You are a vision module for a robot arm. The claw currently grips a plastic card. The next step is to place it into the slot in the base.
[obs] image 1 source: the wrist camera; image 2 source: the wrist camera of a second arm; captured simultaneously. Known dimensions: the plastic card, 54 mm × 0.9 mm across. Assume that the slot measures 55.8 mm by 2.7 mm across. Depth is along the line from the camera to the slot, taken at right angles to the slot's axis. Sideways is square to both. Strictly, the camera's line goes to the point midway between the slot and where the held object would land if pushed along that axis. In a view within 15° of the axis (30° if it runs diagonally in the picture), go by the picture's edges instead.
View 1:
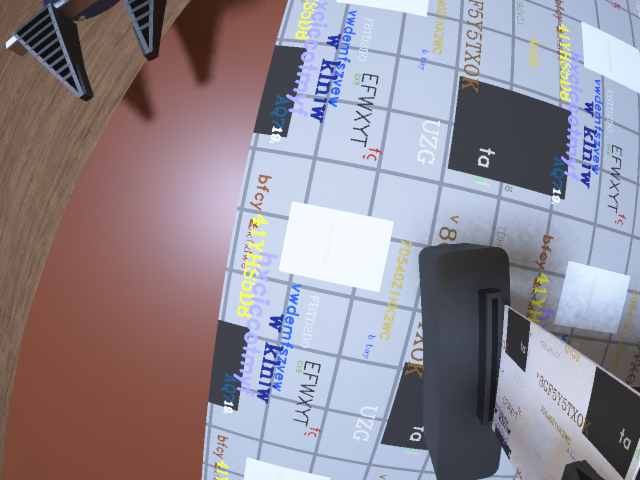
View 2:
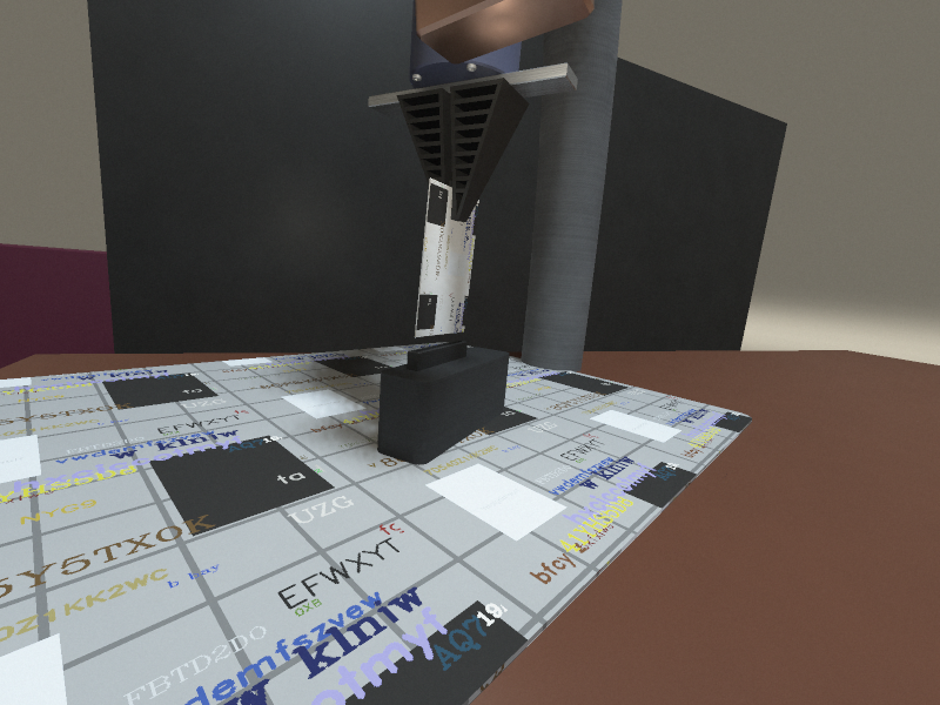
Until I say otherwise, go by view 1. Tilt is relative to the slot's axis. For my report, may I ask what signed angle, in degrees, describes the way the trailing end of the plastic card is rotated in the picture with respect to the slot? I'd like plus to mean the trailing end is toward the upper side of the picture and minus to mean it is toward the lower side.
-2°

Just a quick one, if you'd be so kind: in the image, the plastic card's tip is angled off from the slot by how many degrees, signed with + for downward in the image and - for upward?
-2°

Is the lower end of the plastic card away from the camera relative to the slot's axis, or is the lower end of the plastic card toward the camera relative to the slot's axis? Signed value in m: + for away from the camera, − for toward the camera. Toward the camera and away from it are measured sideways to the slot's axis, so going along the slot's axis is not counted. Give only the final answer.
0.0002

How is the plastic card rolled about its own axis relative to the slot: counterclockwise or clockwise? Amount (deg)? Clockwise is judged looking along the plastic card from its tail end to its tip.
Clockwise, 3°

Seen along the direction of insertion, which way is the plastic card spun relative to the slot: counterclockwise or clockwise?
It's spun clockwise.
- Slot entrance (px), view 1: (494, 363)
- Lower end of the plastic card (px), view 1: (500, 370)
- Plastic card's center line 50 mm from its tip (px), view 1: (553, 436)
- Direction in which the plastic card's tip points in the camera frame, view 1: [0.14, -0.05, 0.99]
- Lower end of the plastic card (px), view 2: (441, 334)
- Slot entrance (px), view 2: (440, 345)
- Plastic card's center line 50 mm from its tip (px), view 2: (450, 252)
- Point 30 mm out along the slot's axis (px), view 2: (443, 297)
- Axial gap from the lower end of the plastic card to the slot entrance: 0.0071 m
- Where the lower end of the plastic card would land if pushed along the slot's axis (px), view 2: (440, 345)
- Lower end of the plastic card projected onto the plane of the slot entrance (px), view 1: (494, 364)
